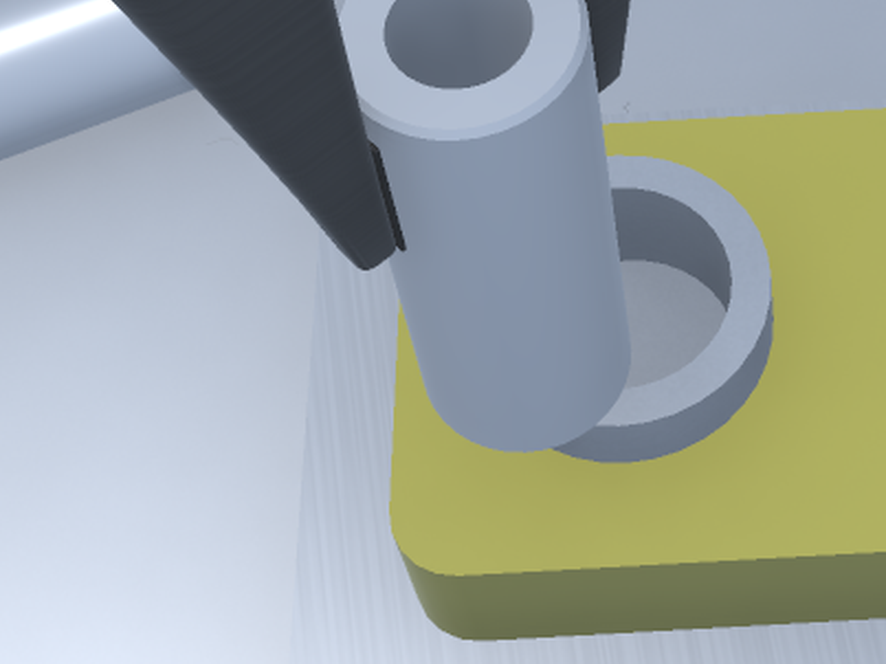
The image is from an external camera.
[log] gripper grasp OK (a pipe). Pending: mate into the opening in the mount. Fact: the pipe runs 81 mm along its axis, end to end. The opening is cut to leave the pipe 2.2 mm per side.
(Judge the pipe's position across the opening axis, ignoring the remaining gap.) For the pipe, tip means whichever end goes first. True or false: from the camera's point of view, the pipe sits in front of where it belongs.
True
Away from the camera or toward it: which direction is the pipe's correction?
Away from the camera.
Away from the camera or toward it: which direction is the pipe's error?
Toward the camera.
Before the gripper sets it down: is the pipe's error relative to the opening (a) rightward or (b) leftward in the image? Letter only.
b
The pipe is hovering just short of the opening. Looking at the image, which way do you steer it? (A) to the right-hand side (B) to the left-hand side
A
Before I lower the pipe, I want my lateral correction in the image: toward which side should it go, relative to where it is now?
The right.
